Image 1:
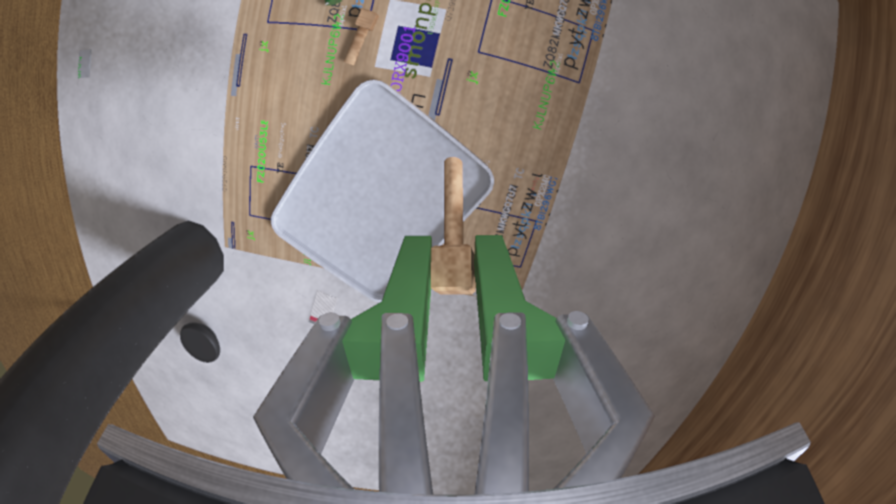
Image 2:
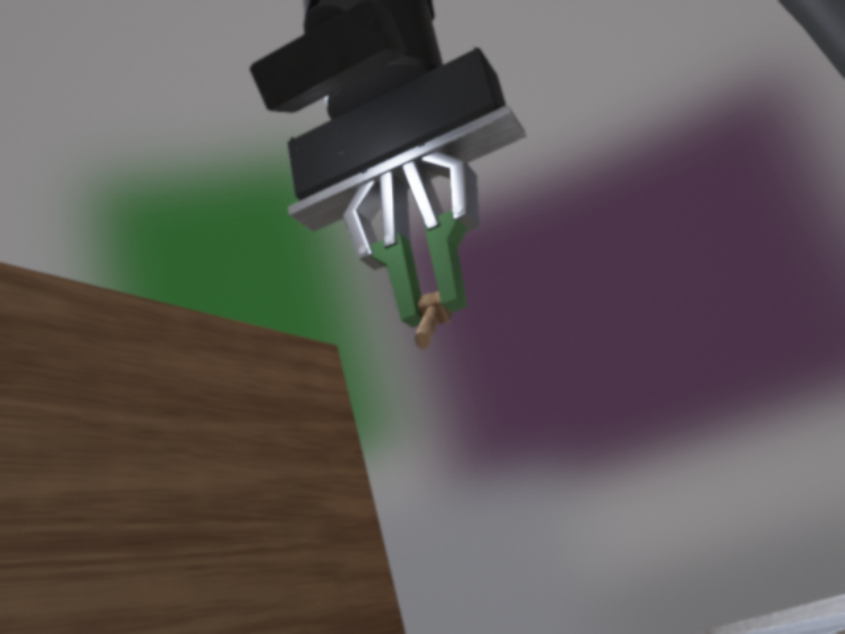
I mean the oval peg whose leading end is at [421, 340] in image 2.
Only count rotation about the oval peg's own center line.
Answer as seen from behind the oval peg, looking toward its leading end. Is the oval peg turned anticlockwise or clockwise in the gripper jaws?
Anticlockwise

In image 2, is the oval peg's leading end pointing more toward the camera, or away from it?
Toward
